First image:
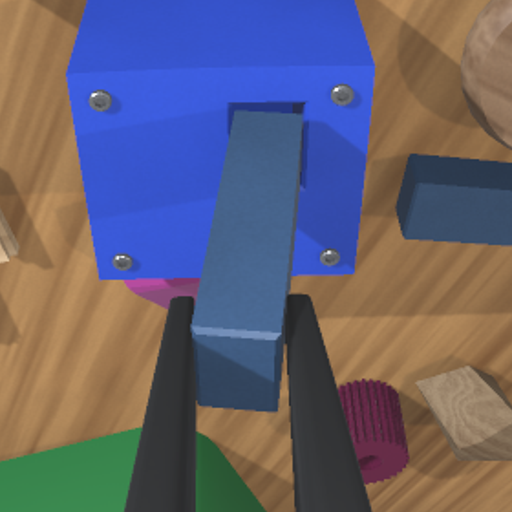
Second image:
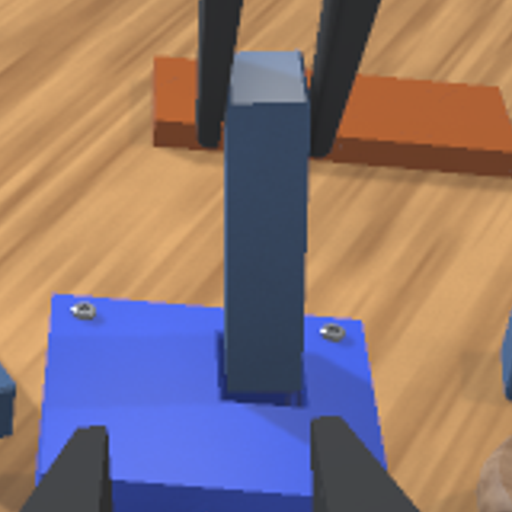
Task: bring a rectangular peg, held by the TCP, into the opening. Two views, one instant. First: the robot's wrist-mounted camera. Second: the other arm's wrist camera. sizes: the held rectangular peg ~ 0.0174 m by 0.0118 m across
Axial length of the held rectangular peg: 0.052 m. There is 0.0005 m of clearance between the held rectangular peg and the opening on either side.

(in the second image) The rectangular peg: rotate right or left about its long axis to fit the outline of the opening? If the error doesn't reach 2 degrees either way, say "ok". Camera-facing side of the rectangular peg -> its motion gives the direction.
ok
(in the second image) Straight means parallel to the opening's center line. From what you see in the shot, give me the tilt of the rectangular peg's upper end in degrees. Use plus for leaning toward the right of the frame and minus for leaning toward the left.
-7.3°
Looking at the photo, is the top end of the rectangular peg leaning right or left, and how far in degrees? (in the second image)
Left, 7.3°
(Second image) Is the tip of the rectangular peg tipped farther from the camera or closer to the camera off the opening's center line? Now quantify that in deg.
farther, 2.4 degrees
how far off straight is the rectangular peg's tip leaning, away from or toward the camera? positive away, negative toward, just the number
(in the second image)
+2.4°
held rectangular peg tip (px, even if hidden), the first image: (268, 149)
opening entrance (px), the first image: (268, 148)
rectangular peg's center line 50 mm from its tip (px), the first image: (237, 364)
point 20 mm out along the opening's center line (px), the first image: (274, 218)
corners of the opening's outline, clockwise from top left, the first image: (231, 106), (305, 105), (301, 187), (233, 188)
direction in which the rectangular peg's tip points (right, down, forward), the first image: [0.13, -0.73, 0.67]
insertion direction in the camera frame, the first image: [0.00, -0.72, 0.69]
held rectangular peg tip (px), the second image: (261, 362)
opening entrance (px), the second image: (260, 368)
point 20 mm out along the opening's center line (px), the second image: (279, 265)
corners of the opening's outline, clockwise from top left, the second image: (219, 333), (296, 340), (304, 405), (223, 398)
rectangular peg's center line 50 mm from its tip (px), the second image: (266, 88)
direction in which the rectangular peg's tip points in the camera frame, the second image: [0.04, 0.79, 0.61]
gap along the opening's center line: 1 mm
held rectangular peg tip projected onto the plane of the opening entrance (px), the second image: (260, 367)
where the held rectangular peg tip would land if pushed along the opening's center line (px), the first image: (268, 146)
